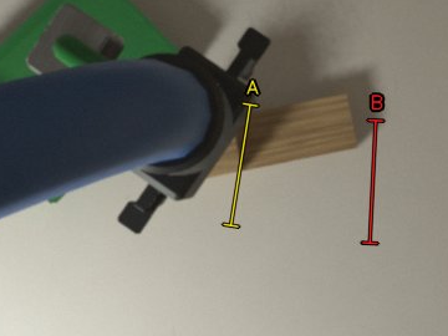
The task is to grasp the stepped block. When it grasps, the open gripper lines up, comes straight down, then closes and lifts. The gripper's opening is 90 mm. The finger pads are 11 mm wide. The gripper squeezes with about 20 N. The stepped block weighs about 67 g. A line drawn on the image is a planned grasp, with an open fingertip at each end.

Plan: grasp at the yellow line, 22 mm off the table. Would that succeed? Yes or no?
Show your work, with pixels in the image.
Open fingertips: (230, 225) and (250, 104)
Way in: clear.
The fingers overlap it by 22 mm from their tips.
They meet a corner or a slope.
That's too steep for friction to hold.
Answer: No
